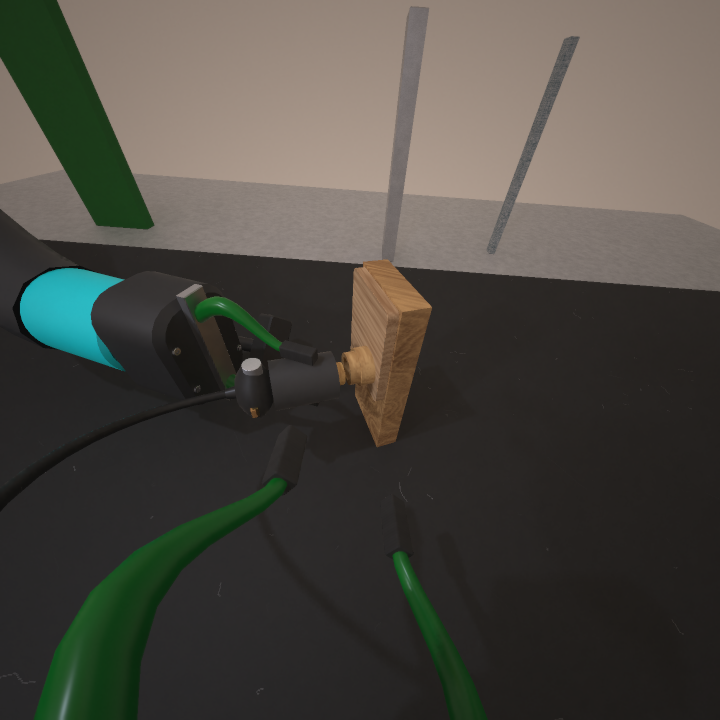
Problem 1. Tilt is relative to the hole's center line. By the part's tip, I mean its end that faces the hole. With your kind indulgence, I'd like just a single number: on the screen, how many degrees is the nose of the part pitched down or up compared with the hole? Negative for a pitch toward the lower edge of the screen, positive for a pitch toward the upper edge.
-2°
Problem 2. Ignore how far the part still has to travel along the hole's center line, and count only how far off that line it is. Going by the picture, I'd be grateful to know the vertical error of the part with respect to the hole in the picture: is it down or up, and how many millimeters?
Down, 2 mm
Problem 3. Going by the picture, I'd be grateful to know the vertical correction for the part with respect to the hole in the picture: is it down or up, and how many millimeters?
Up, 2 mm
